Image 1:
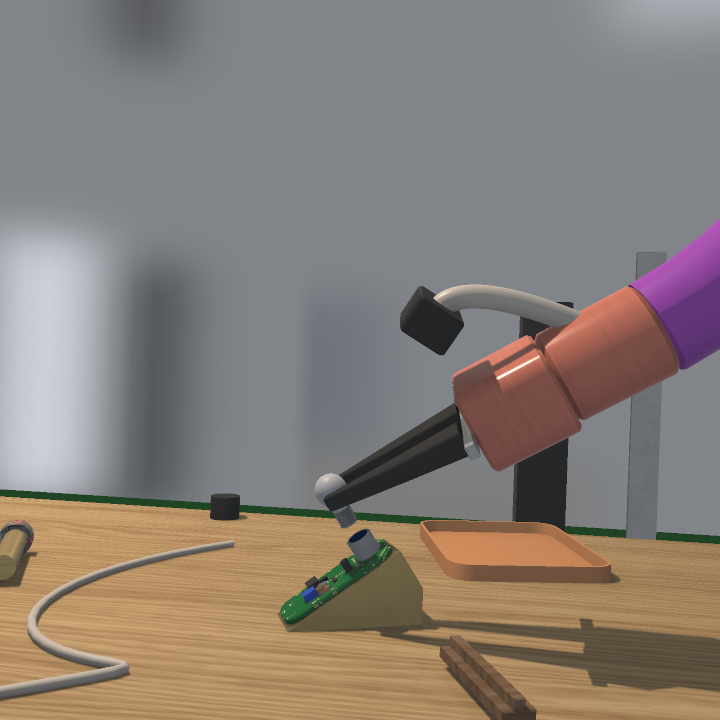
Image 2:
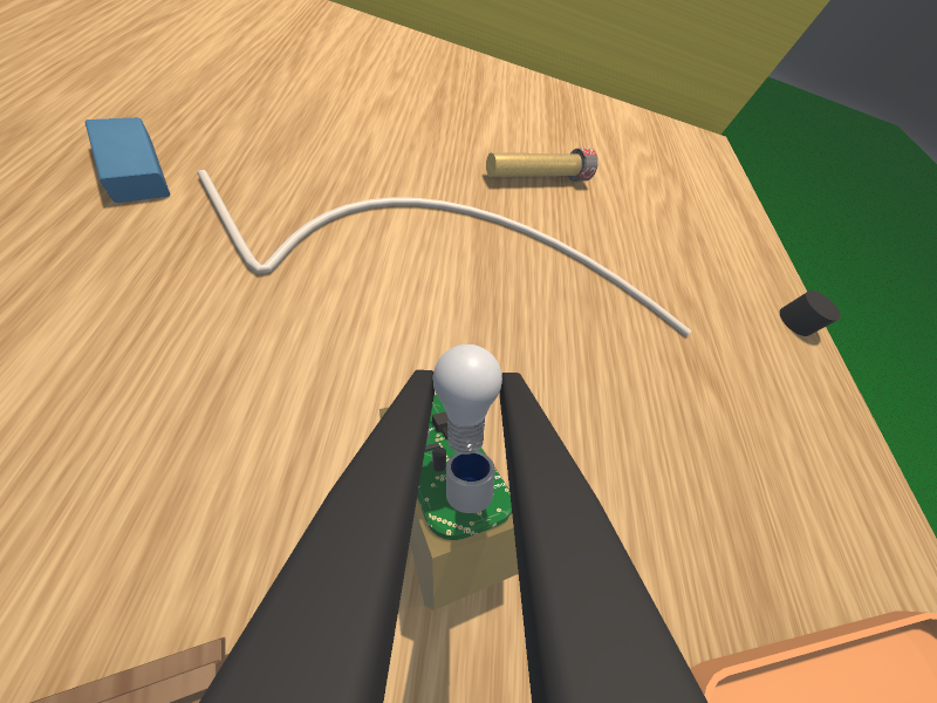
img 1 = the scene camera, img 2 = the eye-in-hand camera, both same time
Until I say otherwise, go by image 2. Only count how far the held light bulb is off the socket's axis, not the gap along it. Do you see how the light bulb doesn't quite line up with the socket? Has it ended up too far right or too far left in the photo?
It's ended up too far left.
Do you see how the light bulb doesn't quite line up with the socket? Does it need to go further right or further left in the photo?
It needs to go further right.
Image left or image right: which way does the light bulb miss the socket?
Image left
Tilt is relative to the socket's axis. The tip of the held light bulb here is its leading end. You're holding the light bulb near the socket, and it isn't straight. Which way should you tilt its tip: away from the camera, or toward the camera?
toward
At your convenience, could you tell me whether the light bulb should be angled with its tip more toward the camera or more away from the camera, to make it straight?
Toward
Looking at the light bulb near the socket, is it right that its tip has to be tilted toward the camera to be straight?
Yes
